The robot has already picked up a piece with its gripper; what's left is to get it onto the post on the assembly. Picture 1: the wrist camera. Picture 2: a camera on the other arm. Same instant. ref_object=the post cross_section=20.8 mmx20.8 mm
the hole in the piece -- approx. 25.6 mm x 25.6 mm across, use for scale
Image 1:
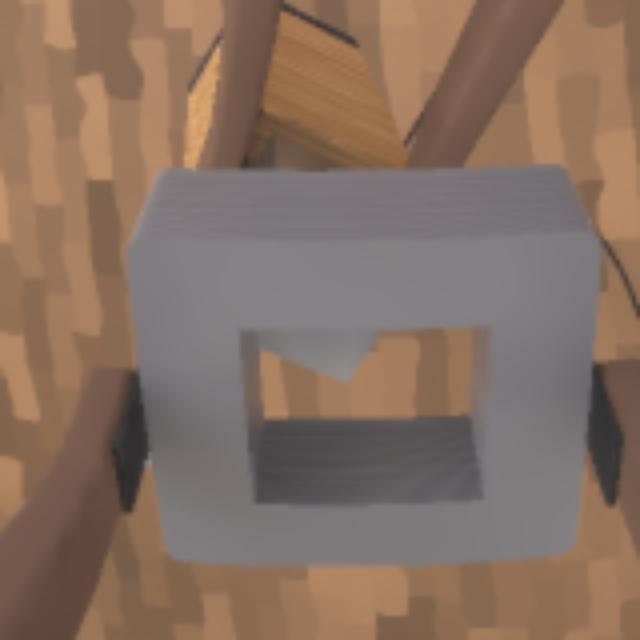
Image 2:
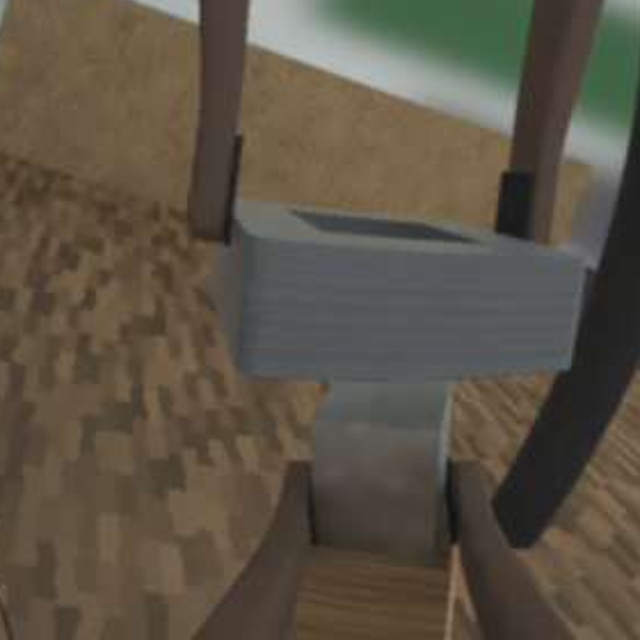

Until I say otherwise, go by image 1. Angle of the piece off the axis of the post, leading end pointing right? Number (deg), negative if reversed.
8
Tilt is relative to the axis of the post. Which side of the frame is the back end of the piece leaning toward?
Left
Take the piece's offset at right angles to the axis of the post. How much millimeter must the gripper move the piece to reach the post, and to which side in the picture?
4.8 mm to the left
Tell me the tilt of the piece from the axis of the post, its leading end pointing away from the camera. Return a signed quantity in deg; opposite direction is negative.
0
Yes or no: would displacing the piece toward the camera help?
No
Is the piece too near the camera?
Yes
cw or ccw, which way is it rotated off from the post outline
ccw
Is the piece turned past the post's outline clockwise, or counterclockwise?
counterclockwise
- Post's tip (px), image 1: (316, 301)
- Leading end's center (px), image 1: (365, 339)
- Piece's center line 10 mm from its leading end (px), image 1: (366, 386)
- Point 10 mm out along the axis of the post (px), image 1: (324, 339)
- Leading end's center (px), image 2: (367, 328)
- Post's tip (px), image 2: (386, 398)
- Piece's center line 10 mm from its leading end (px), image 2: (374, 269)
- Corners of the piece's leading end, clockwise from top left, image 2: (208, 283), (438, 298), (575, 370), (236, 377)
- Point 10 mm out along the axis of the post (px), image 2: (387, 346)
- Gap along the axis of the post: 14.5 mm
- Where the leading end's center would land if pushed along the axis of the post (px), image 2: (366, 407)
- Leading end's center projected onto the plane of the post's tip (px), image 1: (350, 283)
